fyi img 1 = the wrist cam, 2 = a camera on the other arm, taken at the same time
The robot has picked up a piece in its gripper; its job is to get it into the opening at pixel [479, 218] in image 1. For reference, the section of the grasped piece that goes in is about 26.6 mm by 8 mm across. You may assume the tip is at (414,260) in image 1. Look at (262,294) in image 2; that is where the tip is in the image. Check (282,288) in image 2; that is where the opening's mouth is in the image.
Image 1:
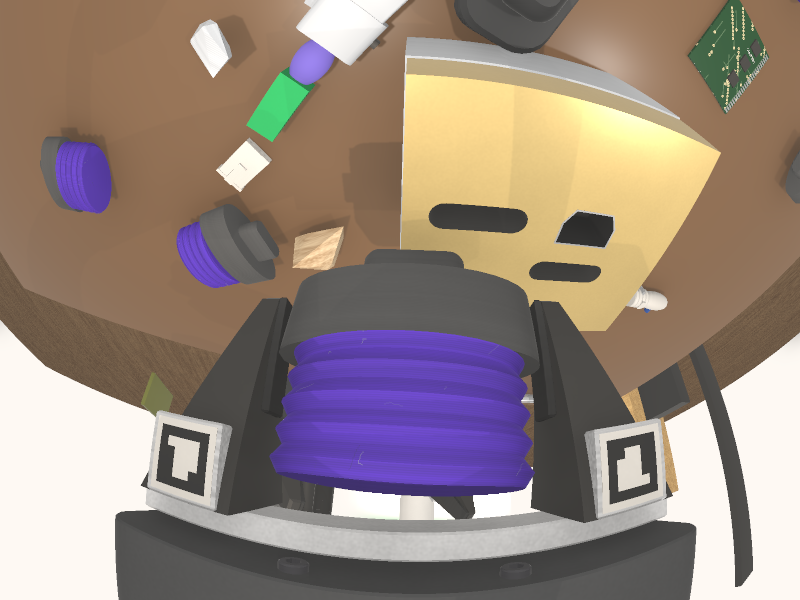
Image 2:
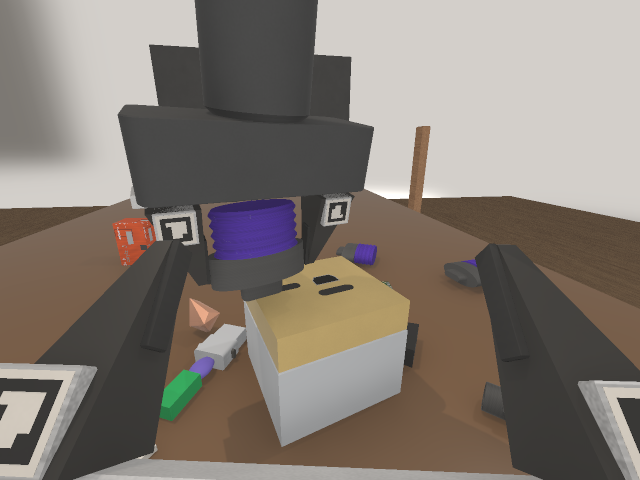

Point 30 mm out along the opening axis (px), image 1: (499,311)
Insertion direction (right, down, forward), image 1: [0.03, -0.78, 0.63]
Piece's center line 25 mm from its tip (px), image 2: (259,258)
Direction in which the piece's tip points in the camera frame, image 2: [0.02, 0.94, 0.34]
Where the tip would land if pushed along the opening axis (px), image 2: (263,301)
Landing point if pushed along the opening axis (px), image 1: (414,247)

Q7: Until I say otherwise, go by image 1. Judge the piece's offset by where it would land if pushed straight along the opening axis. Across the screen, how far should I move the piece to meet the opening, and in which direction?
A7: 18.5 mm to the right

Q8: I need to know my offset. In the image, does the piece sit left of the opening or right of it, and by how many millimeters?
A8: Left of it, 18.5 mm

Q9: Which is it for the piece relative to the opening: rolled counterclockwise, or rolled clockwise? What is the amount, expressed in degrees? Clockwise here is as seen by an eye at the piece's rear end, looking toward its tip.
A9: 2 deg counterclockwise

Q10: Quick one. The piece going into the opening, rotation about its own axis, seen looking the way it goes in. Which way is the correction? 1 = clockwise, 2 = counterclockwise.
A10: 1

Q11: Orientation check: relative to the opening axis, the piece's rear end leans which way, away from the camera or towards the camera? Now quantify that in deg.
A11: 0 deg

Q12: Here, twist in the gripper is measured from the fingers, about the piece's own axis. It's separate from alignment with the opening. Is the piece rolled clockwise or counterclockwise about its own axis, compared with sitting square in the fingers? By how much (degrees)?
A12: 0 deg

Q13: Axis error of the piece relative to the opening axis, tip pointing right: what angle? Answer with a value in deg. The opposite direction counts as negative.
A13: 2

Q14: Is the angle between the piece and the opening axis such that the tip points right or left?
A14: Right

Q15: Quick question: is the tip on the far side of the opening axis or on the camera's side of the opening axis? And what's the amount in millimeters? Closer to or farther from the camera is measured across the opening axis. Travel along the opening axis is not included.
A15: 7.9 mm to the far side

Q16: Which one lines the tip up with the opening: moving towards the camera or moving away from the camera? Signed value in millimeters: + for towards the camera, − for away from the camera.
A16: 7.9
